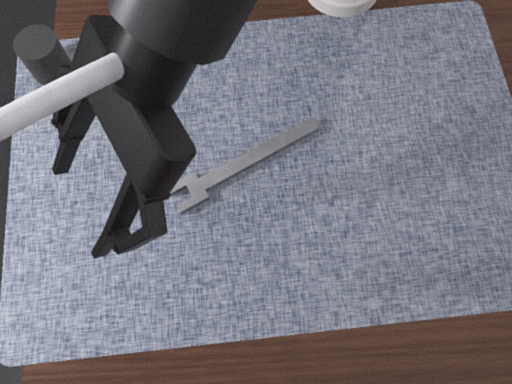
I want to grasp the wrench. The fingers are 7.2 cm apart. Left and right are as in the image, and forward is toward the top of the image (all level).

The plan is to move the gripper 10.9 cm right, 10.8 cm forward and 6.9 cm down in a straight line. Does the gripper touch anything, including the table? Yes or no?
No
